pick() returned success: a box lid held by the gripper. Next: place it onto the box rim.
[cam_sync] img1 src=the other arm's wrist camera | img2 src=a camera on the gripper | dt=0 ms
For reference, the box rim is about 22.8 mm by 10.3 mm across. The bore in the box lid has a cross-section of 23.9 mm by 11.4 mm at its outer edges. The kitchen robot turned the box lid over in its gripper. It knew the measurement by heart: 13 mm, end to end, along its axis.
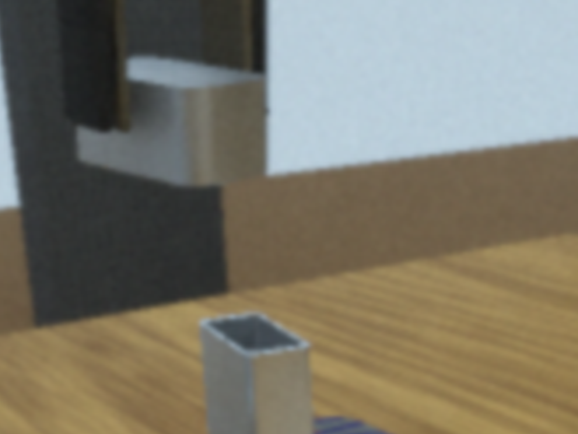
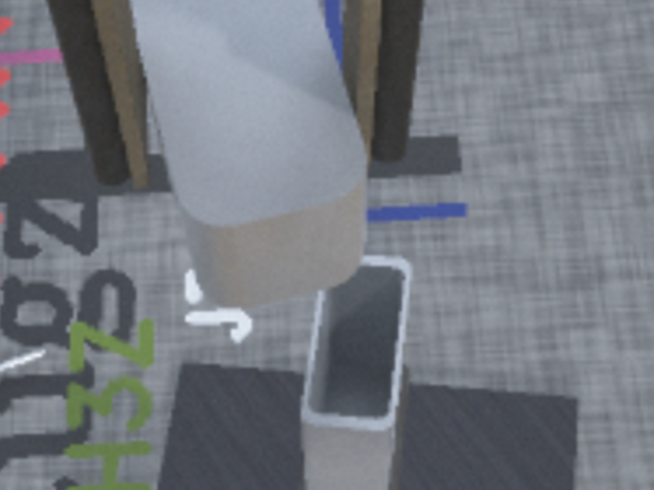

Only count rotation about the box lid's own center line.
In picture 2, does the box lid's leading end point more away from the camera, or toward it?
Away
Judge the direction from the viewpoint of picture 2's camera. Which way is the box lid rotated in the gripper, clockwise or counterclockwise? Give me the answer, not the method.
Counterclockwise
